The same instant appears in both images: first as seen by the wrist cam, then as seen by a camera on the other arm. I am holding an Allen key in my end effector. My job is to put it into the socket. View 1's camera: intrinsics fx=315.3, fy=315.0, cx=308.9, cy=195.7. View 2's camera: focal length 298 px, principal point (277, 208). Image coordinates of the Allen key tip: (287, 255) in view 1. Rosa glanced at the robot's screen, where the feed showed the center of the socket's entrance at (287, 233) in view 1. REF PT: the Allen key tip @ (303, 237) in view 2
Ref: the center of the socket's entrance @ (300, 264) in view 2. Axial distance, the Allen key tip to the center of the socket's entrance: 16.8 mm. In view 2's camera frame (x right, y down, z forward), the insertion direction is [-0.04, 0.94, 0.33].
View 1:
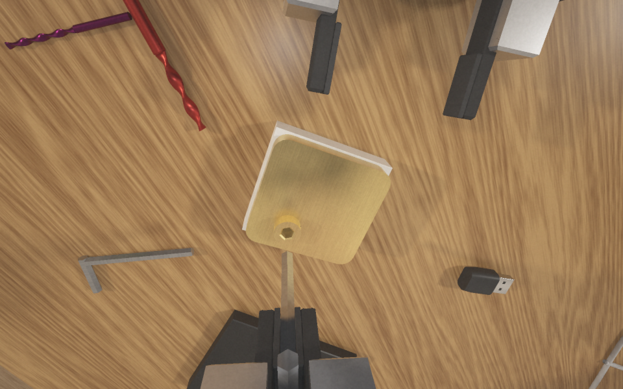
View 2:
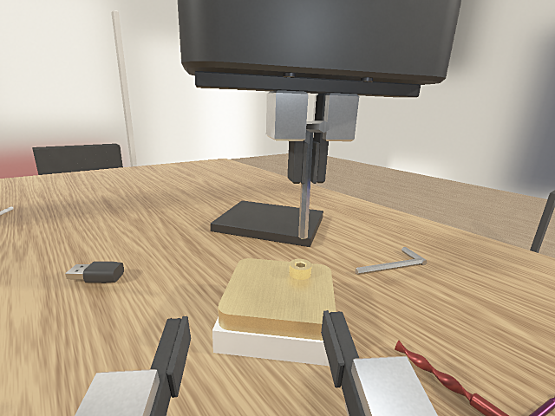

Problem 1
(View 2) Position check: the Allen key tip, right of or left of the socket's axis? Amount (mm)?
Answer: 0 mm
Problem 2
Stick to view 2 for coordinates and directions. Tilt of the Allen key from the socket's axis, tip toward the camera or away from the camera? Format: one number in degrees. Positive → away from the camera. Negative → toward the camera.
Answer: -4
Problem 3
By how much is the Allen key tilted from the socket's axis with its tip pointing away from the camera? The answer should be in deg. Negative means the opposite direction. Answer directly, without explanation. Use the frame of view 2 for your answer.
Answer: -4
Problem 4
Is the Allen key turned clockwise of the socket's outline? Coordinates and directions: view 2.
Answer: No.
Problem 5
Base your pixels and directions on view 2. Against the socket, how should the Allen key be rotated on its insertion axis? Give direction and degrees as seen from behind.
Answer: Clockwise 20°
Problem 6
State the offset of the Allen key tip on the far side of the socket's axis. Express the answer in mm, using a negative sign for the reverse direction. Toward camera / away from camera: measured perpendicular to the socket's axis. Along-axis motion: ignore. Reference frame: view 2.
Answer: 0
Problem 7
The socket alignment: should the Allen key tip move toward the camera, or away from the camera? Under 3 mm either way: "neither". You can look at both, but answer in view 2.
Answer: neither
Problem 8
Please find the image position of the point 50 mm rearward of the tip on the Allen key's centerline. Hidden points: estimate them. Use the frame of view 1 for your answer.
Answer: (288, 374)
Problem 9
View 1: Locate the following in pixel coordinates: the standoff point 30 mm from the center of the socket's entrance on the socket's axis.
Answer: (288, 276)
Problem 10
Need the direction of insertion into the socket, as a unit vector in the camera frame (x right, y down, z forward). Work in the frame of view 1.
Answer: [-0.07, -0.43, 0.90]
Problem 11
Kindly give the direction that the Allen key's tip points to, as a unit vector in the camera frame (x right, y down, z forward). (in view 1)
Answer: [-0.07, -0.49, 0.87]
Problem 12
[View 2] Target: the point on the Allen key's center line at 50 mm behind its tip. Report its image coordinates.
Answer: (307, 145)
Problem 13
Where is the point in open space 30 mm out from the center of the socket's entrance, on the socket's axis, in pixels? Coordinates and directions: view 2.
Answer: (304, 215)
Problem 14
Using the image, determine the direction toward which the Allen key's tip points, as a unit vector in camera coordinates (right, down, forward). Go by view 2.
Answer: [-0.02, 0.96, 0.26]
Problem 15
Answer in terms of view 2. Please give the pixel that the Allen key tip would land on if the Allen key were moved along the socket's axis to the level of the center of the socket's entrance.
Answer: (301, 264)
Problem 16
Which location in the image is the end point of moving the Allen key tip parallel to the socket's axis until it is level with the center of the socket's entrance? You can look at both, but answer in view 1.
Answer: (286, 233)
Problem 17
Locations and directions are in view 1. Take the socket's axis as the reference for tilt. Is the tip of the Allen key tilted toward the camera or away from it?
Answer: toward
